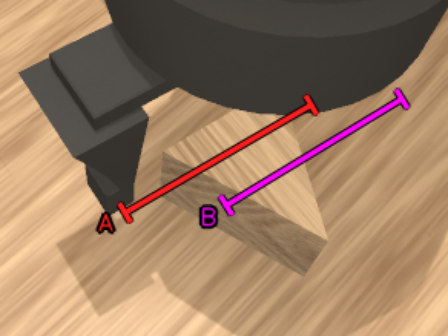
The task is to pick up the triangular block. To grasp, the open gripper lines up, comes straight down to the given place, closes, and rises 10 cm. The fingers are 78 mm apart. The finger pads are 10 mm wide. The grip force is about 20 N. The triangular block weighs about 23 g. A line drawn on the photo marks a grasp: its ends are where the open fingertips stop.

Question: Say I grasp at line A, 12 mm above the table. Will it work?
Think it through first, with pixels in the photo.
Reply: Open fingertips: [125, 212] and [311, 104]
Way in: clear.
The fingers overlap it by 21 mm from their tips.
Width at the pads: 46 mm
Once gripped, the pads press on it head-on.
Weight: about 23 g
Center of mass: [248, 178], 15 mm horizontally from the middle of where it's gripped
The pads can hold that.
Answer: Yes
